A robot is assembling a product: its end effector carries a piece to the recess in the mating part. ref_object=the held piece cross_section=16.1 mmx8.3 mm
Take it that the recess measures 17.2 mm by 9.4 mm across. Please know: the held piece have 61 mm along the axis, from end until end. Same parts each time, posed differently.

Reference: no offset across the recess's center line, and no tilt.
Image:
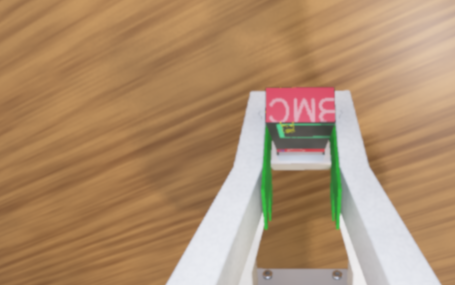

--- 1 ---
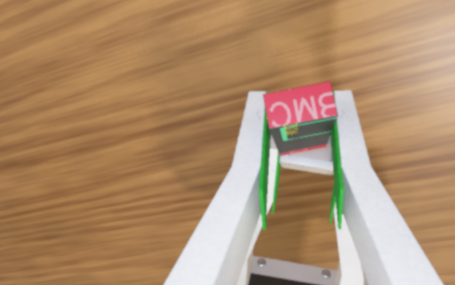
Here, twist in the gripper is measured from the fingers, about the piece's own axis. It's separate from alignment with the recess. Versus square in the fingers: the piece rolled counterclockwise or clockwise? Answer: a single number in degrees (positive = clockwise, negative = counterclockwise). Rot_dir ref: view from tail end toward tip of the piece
-11
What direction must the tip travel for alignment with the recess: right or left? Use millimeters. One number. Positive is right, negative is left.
4.3
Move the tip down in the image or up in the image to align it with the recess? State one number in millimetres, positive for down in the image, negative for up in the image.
0.1
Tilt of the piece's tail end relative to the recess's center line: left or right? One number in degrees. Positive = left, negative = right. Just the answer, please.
0
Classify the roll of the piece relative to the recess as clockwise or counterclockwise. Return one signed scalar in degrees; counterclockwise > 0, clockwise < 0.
19

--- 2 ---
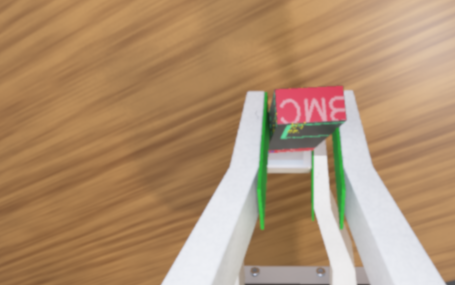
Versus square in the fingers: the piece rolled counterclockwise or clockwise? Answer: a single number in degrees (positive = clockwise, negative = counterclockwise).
-4
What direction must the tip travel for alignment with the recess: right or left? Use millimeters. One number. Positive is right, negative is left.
-3.3
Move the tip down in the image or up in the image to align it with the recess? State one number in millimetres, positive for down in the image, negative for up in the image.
0.3
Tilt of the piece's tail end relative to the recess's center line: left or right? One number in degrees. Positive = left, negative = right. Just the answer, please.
-6
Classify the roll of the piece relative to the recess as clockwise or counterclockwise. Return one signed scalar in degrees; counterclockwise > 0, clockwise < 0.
4

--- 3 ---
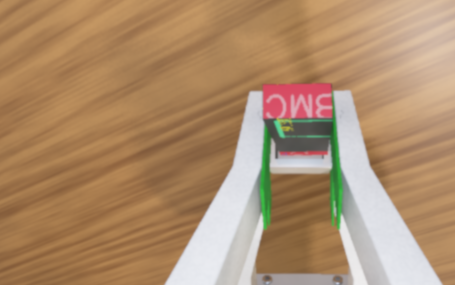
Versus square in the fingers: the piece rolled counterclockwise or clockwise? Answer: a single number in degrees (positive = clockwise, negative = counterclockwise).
0
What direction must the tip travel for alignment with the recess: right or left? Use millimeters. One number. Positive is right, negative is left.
-1.7
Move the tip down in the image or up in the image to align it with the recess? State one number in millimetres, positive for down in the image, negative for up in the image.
0.3
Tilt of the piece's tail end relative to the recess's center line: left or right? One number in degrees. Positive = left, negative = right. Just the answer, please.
1
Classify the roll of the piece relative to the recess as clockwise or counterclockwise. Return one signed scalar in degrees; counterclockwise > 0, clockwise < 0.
0

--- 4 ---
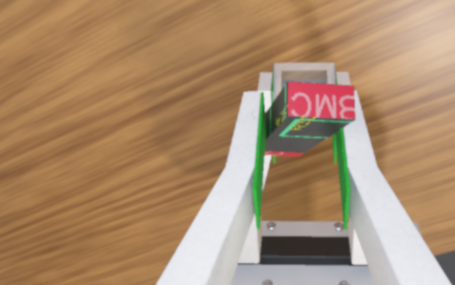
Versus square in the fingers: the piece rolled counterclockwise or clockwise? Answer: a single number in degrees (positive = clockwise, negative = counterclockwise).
1
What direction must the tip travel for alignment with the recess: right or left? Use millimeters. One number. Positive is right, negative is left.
10.2
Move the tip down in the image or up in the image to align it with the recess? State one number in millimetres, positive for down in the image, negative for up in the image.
-23.8
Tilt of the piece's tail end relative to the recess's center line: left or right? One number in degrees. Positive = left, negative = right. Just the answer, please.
-13
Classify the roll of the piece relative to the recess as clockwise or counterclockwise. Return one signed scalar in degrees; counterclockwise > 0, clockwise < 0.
-1

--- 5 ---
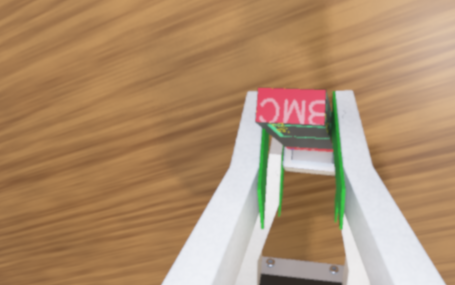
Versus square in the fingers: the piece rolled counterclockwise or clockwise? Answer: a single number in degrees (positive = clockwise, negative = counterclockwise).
4
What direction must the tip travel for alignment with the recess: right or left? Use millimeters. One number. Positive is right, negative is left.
1.1
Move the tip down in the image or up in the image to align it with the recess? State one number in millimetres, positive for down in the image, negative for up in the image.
1.2
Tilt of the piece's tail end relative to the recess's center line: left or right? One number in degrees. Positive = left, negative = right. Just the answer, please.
6
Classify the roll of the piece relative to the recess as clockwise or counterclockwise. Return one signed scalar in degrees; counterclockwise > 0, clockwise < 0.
2

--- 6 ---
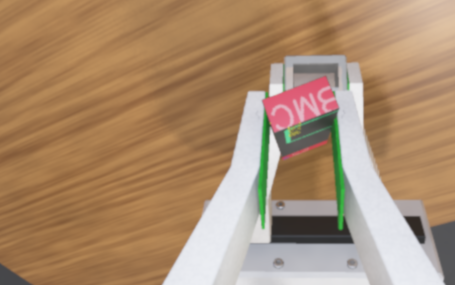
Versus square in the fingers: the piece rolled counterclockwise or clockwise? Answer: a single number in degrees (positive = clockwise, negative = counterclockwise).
-21
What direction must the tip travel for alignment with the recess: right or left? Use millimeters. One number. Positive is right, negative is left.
6.1
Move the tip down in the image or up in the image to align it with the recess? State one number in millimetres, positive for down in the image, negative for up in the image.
-24.8
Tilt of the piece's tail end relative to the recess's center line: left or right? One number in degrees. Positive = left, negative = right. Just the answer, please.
0
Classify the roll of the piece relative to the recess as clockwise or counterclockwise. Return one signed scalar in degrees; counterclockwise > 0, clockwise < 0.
21

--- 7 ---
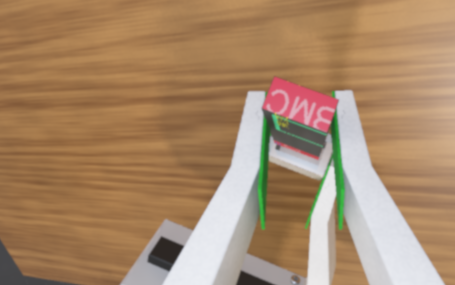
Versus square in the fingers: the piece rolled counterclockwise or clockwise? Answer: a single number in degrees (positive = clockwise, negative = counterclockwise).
21
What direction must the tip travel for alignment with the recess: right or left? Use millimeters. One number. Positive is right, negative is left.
0.1
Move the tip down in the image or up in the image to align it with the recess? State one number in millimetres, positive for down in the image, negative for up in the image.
0.2
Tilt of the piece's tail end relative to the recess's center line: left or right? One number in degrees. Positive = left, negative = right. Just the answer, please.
0
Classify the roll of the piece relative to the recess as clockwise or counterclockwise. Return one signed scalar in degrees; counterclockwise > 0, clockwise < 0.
0
